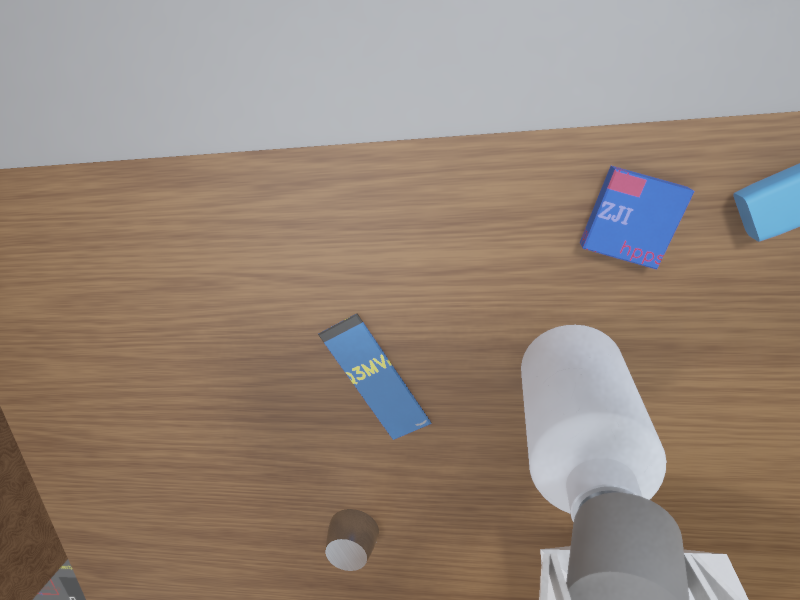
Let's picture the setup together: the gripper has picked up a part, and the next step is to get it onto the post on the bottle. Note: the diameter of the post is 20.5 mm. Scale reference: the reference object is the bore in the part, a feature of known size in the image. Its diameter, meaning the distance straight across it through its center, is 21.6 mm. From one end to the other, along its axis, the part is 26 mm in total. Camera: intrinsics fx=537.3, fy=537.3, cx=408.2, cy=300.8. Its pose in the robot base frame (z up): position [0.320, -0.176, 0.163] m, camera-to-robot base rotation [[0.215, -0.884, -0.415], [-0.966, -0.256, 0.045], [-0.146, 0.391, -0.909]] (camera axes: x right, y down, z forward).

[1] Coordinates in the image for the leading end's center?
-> (625, 533)

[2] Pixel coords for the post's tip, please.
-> (608, 513)

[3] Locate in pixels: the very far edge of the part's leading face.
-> (635, 573)

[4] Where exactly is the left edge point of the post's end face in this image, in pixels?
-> (573, 519)

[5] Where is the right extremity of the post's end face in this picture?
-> (644, 508)

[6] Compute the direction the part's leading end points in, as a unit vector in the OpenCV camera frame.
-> [0.35, -0.35, 0.87]

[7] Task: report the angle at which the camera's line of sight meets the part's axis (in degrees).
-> 42°

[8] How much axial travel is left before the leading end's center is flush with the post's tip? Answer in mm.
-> 10.0 mm

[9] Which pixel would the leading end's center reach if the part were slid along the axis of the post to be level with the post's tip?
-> (618, 505)

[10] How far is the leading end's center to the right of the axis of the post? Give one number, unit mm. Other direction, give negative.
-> +3.1

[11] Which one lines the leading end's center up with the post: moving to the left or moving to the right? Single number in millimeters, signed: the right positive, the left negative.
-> -3.1

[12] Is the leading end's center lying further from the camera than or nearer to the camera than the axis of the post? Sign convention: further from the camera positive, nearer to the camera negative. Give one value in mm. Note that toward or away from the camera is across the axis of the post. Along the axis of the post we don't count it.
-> -2.5

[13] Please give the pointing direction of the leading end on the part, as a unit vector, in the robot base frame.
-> [0.02, -0.21, -0.98]

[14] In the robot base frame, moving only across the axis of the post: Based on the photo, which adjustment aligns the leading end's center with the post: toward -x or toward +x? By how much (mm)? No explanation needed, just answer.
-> -x, 3.7 mm

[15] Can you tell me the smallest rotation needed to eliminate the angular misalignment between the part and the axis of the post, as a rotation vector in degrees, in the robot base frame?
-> [12, 1, 0]

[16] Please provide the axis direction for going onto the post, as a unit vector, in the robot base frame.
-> [0.00, 0.00, -1.00]

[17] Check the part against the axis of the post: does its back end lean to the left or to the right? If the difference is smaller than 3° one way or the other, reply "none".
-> left

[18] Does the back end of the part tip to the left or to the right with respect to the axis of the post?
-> left

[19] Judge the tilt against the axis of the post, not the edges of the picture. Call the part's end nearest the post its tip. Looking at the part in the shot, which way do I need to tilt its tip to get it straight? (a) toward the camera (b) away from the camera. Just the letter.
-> a

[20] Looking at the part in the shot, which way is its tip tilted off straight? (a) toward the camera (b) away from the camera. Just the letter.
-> b
